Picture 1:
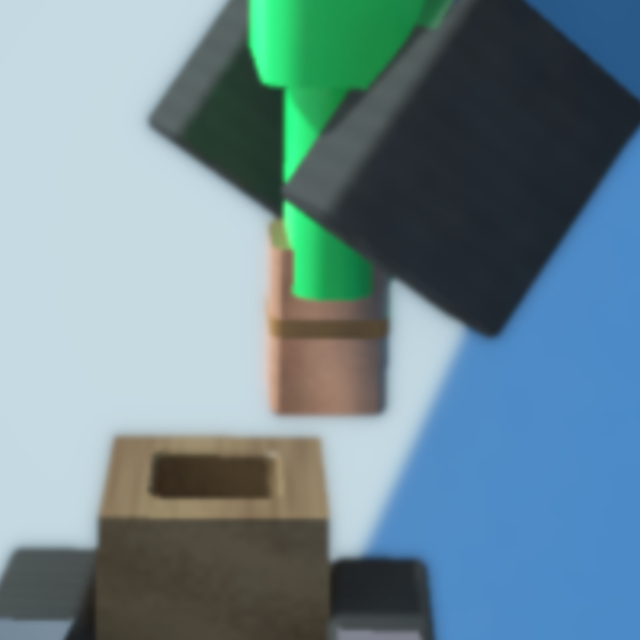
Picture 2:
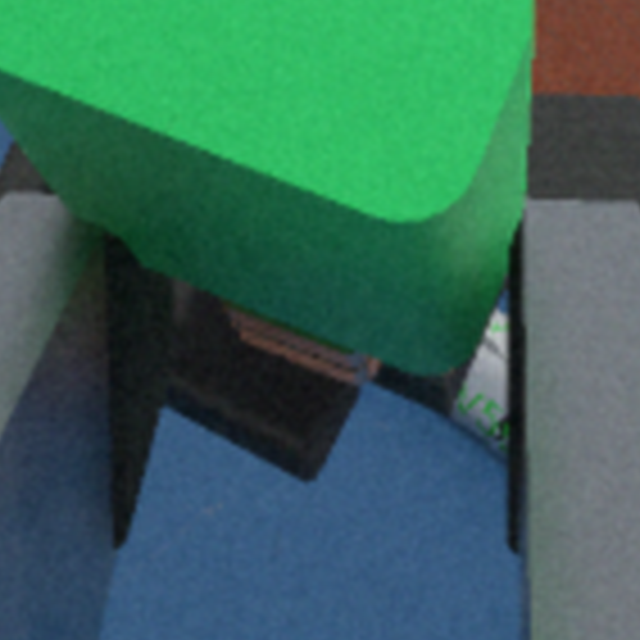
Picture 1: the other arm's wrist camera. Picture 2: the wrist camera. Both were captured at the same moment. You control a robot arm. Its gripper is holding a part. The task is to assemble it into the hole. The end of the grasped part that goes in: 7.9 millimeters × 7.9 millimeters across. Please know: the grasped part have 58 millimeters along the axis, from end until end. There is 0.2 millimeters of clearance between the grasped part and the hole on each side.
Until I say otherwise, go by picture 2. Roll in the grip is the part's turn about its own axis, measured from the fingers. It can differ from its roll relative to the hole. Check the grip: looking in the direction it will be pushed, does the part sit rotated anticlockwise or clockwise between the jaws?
It sits rotated clockwise between the jaws.
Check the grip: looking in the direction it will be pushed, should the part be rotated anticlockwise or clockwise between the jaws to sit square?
It should be rotated anticlockwise between the jaws.
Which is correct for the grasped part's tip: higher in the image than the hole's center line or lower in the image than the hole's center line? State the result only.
lower
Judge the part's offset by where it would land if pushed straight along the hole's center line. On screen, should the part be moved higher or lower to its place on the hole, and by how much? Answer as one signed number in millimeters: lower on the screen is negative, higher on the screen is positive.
+6.9 mm
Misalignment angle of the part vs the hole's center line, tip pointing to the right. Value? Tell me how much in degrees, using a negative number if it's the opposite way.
0
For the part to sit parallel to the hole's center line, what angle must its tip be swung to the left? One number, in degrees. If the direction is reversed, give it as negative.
0
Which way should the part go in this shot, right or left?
It should go right.
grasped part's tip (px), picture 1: [324, 398]
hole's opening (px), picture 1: [216, 473]
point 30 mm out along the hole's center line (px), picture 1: [221, 33]
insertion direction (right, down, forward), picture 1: [-0.02, 0.97, 0.25]
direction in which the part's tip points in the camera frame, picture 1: [-0.02, 0.97, 0.25]
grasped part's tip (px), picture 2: [328, 294]
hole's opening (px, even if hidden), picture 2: [376, 188]
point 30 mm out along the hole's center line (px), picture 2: [348, 52]
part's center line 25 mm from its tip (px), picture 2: [295, 199]
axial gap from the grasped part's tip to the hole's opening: 0.0053 m
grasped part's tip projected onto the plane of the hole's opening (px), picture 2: [334, 311]
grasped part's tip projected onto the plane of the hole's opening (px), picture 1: [322, 470]
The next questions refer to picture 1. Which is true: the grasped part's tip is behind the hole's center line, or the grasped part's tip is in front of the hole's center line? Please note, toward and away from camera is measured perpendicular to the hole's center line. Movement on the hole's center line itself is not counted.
behind
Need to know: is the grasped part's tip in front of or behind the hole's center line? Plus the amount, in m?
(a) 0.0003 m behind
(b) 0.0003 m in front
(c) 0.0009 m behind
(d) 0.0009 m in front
c
